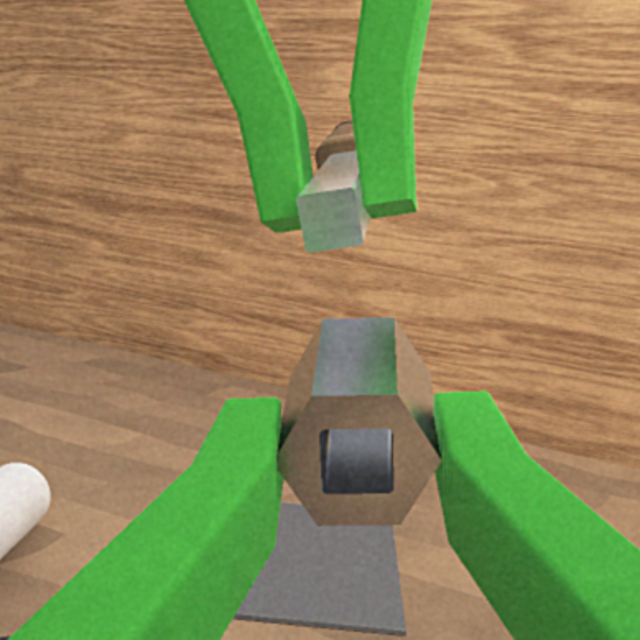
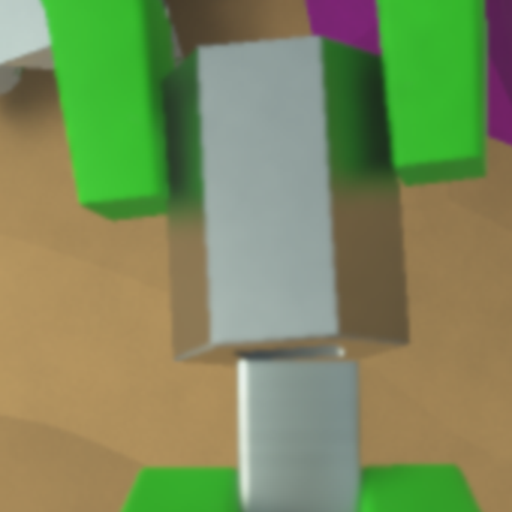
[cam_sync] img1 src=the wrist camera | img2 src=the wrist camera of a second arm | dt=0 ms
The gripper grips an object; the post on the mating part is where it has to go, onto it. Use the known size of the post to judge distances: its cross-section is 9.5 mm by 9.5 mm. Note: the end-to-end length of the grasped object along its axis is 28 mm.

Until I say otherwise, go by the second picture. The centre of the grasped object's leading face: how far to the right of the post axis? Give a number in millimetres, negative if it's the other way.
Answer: -1
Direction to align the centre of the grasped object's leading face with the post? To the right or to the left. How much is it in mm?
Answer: 1 mm right
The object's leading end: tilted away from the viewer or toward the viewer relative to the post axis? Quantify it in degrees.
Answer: 5° toward
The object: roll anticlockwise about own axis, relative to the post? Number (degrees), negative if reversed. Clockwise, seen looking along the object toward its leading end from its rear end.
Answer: -8
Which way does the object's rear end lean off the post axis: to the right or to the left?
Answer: Left
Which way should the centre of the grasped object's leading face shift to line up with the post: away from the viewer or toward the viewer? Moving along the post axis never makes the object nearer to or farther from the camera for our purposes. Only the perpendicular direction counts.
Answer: Toward
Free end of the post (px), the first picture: (329, 220)
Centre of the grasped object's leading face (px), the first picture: (360, 374)
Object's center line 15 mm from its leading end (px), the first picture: (358, 416)
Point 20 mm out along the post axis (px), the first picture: (314, 248)
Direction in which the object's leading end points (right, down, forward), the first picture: [0.03, -0.30, 0.95]
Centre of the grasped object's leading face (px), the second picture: (290, 353)
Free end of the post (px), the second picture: (298, 362)
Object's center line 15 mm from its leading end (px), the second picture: (282, 199)
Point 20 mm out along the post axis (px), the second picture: (295, 117)
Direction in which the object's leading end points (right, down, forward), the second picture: [0.05, 0.98, -0.18]
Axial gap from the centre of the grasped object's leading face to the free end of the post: 1 mm
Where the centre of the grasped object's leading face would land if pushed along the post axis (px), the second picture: (290, 369)
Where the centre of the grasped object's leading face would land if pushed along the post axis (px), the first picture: (361, 370)
